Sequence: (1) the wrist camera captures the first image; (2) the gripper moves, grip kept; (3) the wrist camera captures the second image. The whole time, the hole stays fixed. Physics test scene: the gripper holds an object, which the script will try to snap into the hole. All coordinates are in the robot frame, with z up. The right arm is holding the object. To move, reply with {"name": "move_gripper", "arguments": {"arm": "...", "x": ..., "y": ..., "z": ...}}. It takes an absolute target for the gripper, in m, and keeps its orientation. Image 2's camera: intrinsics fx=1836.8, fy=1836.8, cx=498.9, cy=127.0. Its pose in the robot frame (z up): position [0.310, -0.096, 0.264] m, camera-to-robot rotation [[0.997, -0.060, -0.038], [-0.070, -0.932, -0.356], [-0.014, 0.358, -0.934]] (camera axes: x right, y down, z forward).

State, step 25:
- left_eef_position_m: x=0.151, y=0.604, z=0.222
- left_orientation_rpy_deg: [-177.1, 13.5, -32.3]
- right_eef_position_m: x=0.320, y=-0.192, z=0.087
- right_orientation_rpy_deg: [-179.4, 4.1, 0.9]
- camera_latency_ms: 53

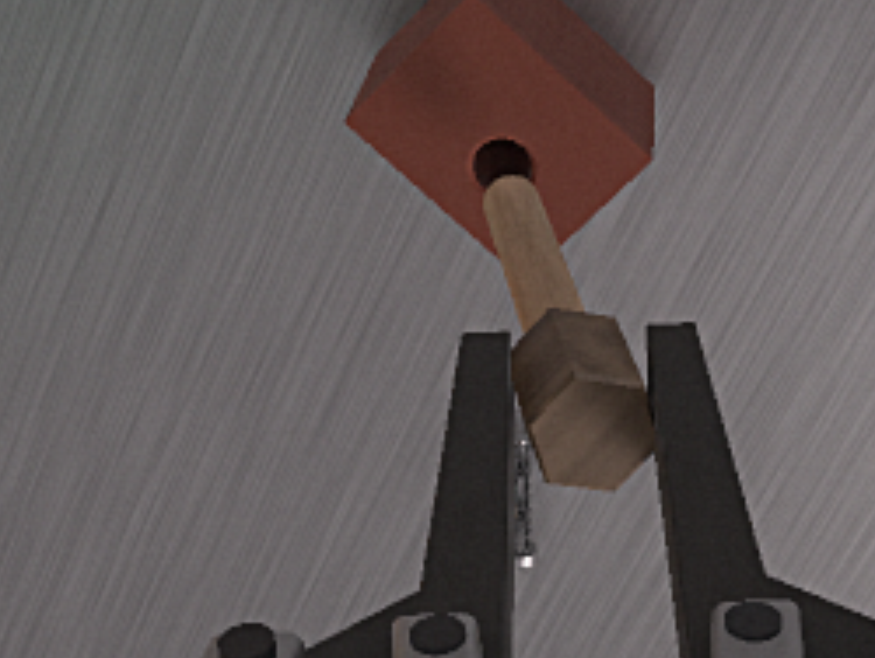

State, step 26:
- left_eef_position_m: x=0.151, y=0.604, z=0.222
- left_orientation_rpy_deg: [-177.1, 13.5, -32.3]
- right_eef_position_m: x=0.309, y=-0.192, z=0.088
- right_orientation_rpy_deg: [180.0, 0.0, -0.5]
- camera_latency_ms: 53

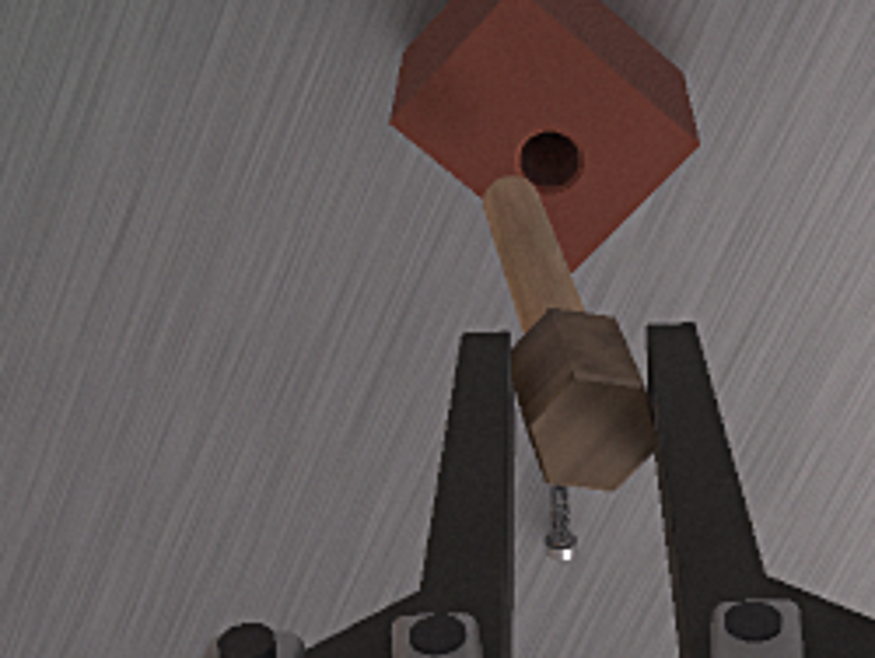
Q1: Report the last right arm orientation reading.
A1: [180.0, 0.0, -0.5]
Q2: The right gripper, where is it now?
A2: x=0.309, y=-0.192, z=0.088
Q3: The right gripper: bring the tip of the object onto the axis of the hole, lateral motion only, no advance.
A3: {"name": "move_gripper", "arguments": {"arm": "right", "x": 0.314, "y": -0.190, "z": 0.088}}
